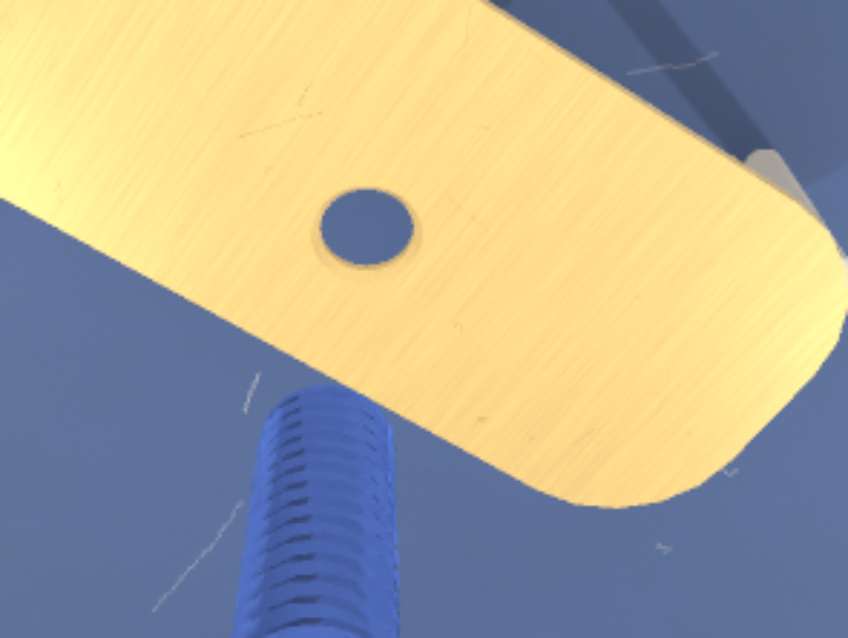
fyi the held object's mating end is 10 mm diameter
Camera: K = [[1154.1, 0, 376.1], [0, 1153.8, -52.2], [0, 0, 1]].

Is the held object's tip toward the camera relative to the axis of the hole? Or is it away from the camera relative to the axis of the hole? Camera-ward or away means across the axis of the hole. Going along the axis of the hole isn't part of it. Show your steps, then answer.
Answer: Leading end at (326, 440), hole at (366, 235)
Gap along the axis ≈ 39.5 mm
Pushed straight in, it lands at (341, 165)
Its miss has a component of 68.7 px toward the camera
Scale that way ≈ 8.16 px/mm
Offset = 68.7 / 8.16 = 8.4 mm
Answer: toward
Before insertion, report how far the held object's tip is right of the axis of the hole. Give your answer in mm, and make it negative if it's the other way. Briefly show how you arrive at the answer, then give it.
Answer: Leading end at (326, 440), hole at (366, 235)
Gap along the axis ≈ 39.5 mm
Pushed straight in, it lands at (341, 165)
Its miss has a component of 27.2 px left
Scale that way ≈ 9.37 px/mm
Offset = 27.2 / 9.37 = 2.9 mm
Answer: -2.9
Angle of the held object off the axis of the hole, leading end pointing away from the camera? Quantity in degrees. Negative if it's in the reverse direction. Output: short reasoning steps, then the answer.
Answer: If it were straight, the held object would be seen about 43° from end-on
It's seen about 36° from end-on
Its back end leans 43 - 36 = 7° toward the camera, so its leading end points away from the camera
Answer: 7
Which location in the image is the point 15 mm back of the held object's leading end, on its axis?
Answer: (318, 599)
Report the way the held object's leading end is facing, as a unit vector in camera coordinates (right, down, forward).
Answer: [-0.01, -0.23, 0.97]
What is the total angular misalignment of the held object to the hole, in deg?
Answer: 6°
